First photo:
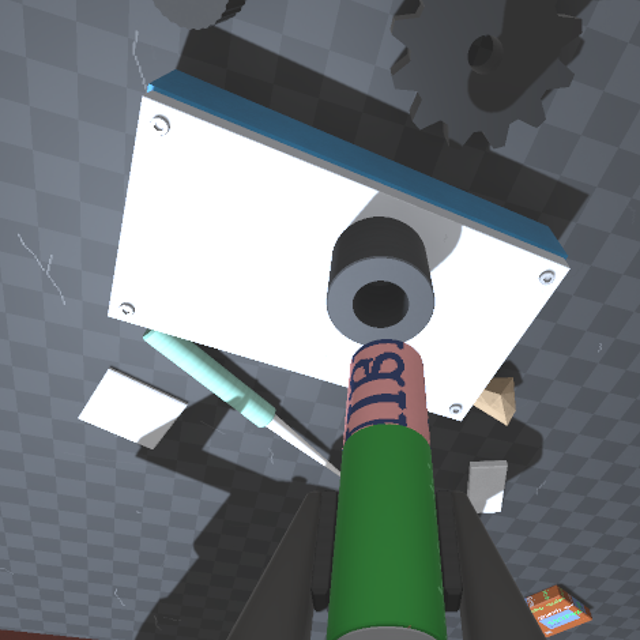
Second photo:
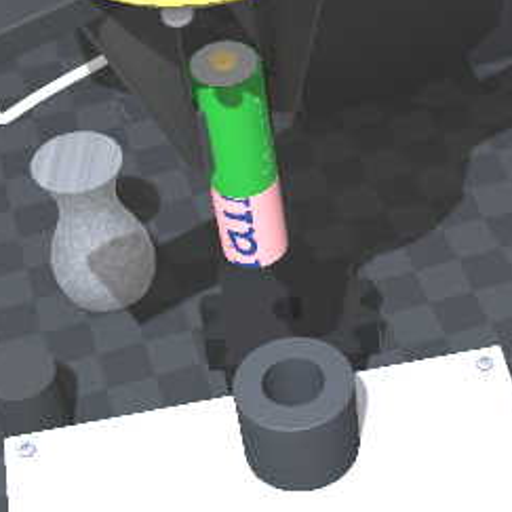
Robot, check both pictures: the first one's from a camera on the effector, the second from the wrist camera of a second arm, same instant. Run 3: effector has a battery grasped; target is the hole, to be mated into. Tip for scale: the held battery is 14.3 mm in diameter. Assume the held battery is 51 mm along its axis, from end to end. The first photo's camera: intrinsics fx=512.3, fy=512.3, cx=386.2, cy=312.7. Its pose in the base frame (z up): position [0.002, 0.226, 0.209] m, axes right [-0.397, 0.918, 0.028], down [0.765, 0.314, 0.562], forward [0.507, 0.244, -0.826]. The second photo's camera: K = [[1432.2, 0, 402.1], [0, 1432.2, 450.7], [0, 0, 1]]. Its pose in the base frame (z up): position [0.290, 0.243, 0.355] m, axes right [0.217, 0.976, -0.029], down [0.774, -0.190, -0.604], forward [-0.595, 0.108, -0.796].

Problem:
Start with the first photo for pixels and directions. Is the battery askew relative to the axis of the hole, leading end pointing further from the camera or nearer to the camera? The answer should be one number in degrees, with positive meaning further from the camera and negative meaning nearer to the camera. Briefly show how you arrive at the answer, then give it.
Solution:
If it were straight, the battery would be seen about 40° from end-on
It's seen about 42° from end-on
Its back end leans 42 - 40 = 2° further from the camera, so its leading end points nearer to the camera
So: -2

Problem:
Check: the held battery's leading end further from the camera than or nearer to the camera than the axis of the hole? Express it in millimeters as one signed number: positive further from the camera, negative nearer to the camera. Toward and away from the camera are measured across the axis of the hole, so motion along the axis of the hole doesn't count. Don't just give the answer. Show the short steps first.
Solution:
The first photo: leading end at (386, 366), hole at (380, 305)
The second photo: leading end at (255, 244), hole at (293, 381)
Let g be the gap along the axis, d the offset away from the first photo's camera, and s the offset to the right in the first photo
s ≈ 0.8 mm
In the first photo it looks 12.0 mm out along the axis: 0.55 g + 0.84 d = 12.0
In the second photo it looks 30.8 mm out along the axis: 0.65 g - 0.67 d + 0.37 s = 30.8
Solving: g = 36.8 mm, d = -9.8 mm
So: -9.8
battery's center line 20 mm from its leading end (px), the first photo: (386, 447)
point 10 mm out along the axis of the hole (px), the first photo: (381, 327)
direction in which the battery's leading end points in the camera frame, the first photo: [0.00, -0.58, 0.81]
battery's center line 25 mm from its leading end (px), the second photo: (240, 160)
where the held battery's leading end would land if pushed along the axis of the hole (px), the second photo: (272, 355)
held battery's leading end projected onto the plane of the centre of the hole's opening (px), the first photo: (382, 272)
